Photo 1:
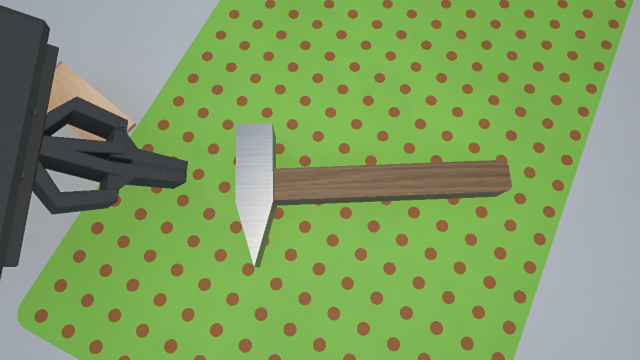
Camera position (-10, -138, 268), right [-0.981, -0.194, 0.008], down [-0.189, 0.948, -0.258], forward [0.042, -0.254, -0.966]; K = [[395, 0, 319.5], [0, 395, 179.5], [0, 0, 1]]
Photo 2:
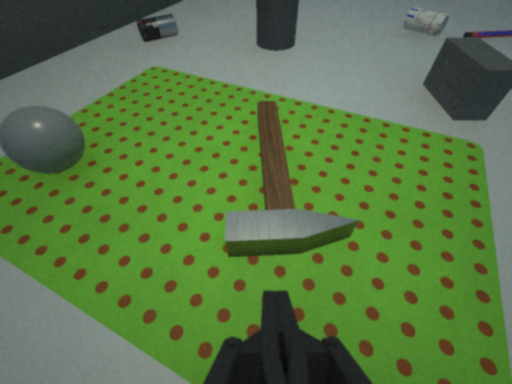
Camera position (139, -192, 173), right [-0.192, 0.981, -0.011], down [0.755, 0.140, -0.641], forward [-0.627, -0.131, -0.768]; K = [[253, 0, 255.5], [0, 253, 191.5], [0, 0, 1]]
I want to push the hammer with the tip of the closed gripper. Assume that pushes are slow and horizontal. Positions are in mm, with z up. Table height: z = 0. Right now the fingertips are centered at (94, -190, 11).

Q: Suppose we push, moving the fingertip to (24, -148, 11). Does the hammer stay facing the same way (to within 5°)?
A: No.

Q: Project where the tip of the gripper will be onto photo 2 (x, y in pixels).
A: (344, 222)
